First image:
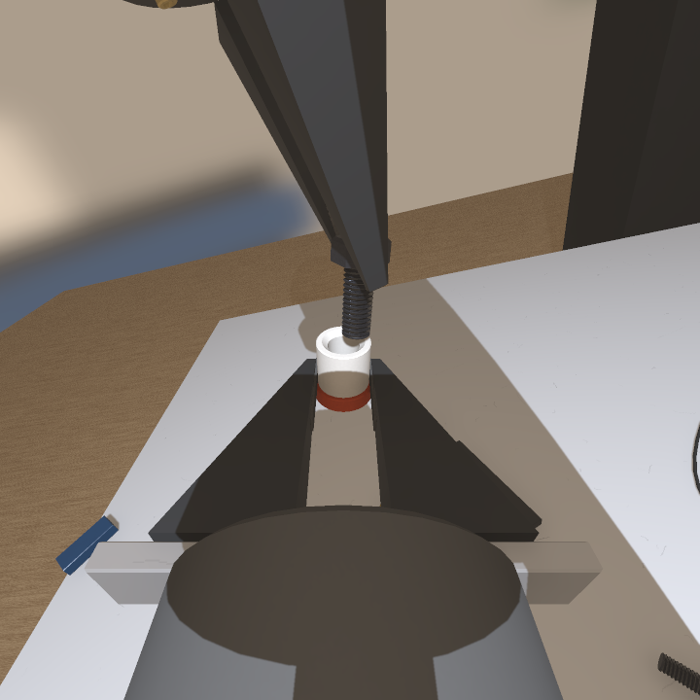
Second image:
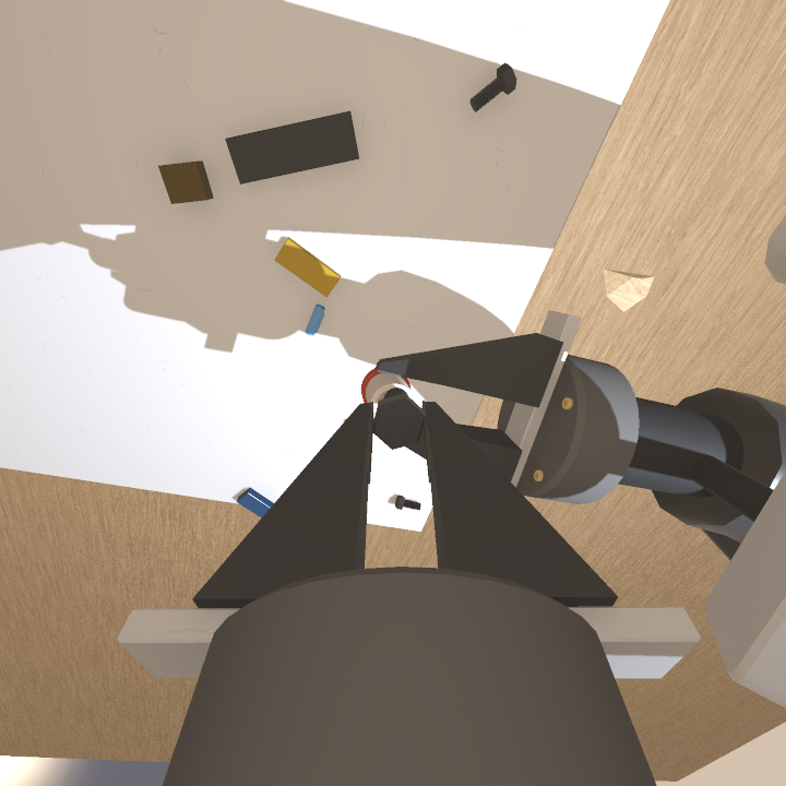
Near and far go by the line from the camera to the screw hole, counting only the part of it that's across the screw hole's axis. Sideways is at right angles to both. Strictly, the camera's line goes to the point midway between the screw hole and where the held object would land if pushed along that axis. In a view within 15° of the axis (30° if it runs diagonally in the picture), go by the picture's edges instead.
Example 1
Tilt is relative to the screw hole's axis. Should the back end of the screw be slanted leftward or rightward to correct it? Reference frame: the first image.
It should be slanted leftward.

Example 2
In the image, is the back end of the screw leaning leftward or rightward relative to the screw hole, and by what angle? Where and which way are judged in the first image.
Rightward, 2°

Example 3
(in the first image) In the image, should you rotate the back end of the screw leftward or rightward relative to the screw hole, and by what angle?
Leftward, 2°

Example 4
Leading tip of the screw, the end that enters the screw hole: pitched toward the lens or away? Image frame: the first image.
Toward the lens

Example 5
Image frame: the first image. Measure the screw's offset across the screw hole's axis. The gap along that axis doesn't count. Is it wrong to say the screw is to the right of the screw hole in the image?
No

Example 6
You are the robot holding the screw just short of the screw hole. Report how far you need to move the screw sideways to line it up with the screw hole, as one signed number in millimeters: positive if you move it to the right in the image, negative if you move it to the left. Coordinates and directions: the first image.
-4.2 mm

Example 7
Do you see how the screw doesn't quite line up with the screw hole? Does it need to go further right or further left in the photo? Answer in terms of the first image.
It needs to go further left.
